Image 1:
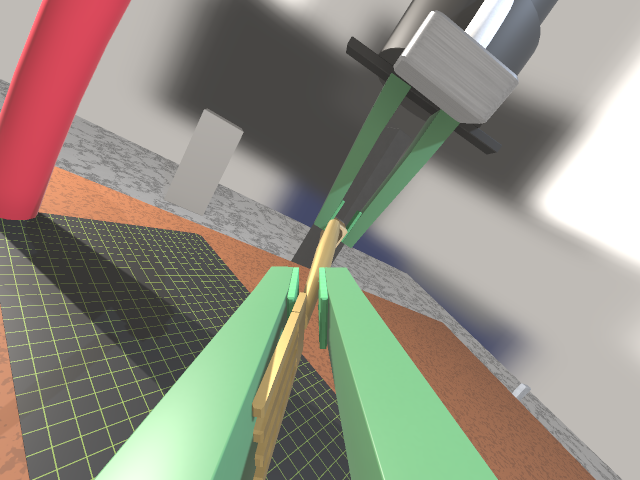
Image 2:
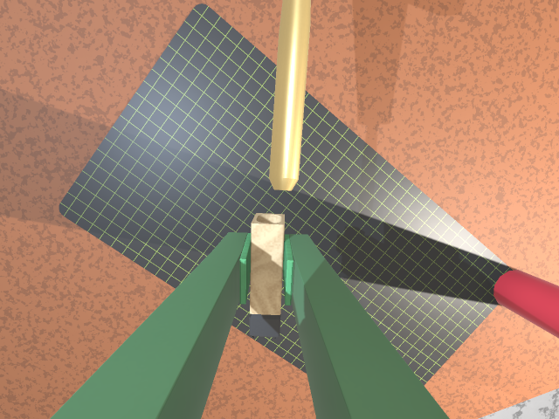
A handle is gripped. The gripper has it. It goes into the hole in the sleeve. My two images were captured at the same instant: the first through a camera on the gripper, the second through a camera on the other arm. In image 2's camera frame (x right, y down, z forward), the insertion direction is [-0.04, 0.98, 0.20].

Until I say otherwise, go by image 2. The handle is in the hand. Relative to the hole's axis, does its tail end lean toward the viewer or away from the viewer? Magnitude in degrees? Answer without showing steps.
8° away
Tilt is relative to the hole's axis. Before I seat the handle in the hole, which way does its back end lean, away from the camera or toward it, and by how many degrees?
Away from the camera, by 8 degrees.
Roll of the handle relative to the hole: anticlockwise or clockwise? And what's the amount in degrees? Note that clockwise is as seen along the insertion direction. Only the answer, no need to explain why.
31° anticlockwise
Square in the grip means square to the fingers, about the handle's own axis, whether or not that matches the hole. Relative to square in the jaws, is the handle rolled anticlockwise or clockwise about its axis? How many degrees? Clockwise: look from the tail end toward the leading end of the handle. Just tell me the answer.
3° clockwise
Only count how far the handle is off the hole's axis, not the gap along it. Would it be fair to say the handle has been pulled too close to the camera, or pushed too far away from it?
pulled
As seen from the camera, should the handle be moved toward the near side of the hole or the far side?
far
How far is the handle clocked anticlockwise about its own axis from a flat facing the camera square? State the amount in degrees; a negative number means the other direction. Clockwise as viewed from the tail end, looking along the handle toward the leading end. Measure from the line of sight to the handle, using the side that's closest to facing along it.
31
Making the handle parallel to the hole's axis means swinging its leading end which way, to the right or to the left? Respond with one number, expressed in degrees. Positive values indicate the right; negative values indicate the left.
2
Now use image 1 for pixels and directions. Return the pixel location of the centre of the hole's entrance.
(333, 236)
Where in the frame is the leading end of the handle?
(334, 227)
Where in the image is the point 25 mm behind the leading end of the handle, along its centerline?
(330, 238)
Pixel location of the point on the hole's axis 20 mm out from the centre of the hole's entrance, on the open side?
(333, 243)
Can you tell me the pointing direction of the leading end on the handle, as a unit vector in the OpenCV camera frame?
[0.13, -0.29, 0.95]
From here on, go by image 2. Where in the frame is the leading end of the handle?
(282, 190)
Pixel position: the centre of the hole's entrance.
(269, 218)
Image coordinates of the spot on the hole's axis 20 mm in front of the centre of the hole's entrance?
(271, 166)
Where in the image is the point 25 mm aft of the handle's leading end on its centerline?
(287, 117)
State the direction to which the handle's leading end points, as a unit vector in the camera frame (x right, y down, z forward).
[-0.07, 1.00, 0.07]
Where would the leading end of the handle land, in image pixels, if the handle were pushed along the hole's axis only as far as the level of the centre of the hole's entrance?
(281, 223)
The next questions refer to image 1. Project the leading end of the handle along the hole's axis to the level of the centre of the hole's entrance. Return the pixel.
(333, 224)
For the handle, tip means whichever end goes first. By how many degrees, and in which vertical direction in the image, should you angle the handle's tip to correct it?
5° down
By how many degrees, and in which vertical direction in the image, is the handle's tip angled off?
5° up
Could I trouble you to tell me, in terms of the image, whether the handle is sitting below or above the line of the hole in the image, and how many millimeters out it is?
Above, 8.4 mm
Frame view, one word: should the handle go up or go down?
down
